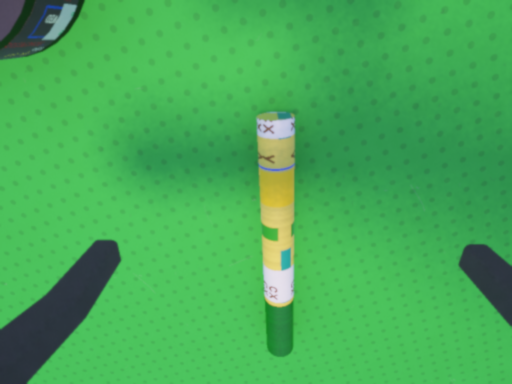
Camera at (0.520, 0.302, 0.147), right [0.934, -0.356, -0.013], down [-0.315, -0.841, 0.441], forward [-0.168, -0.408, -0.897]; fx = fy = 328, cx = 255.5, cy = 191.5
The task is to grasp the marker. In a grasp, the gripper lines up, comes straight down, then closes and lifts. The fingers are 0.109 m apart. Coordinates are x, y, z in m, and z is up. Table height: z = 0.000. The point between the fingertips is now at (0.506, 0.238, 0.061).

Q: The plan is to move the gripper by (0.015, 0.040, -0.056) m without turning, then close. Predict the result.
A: The fingers miss it, and close on air.

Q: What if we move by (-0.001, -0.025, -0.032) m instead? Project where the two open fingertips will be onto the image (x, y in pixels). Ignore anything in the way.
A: (174, 252) and (423, 256)

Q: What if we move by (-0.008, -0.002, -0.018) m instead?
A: (123, 233) and (412, 237)

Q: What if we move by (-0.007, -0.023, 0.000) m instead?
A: (136, 308) and (446, 312)

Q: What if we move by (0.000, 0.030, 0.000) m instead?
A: (63, 170) and (450, 174)
